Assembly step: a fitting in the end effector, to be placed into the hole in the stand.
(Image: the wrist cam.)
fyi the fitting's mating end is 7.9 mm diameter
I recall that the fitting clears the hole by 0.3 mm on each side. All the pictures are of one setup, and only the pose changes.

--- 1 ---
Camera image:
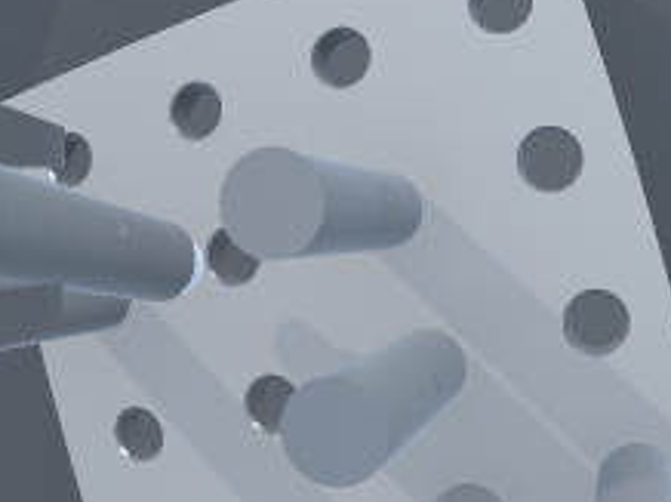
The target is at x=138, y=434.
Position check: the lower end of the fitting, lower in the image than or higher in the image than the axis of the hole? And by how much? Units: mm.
23.3 mm higher
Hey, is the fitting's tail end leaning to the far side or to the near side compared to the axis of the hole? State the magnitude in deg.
3° to the near side
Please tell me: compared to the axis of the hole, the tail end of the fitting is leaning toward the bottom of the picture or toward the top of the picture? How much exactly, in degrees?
8° up
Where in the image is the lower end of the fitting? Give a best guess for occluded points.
x=180, y=266
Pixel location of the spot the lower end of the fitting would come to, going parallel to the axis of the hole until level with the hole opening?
x=214, y=263

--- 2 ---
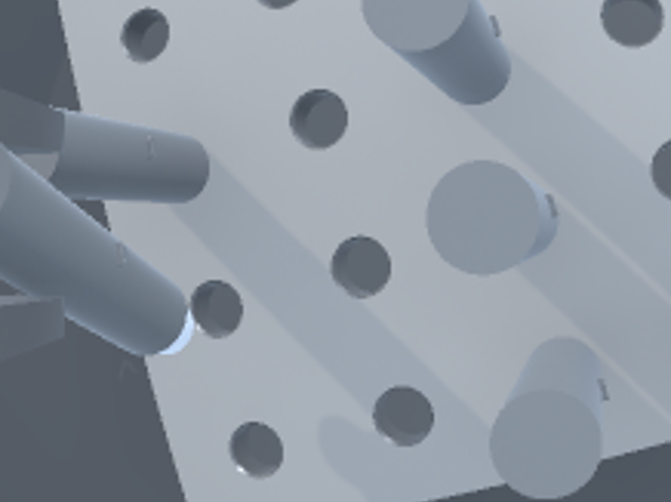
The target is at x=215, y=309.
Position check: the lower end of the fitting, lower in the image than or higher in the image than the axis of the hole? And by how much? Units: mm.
1.3 mm lower
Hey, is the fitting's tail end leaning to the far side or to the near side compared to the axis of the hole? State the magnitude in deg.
6° to the near side
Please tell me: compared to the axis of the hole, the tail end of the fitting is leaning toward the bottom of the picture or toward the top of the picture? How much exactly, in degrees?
21° up
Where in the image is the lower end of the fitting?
x=169, y=328
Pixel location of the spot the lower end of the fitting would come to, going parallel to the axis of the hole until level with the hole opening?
x=217, y=317

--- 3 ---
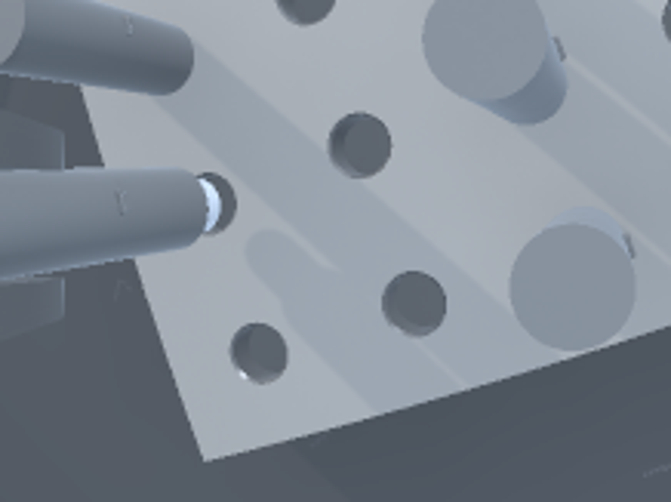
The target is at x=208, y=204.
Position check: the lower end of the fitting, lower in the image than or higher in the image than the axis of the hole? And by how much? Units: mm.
0.1 mm lower
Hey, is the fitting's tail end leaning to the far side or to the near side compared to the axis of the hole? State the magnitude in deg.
5° to the far side
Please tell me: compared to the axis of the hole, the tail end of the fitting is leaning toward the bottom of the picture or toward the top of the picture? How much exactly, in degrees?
0°
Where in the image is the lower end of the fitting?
x=197, y=206
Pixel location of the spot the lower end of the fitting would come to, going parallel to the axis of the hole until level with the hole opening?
x=217, y=204

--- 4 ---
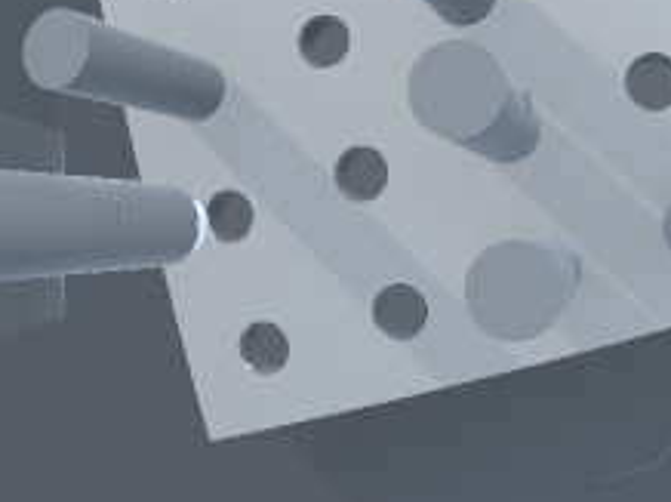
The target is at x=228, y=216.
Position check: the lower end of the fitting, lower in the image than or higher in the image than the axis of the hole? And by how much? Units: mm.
1.3 mm lower
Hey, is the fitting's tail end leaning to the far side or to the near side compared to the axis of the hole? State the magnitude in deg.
0°
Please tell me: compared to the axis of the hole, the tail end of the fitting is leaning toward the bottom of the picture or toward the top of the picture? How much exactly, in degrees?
0°
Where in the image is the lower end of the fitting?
x=184, y=224
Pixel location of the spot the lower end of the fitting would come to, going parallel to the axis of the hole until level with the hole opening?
x=259, y=224
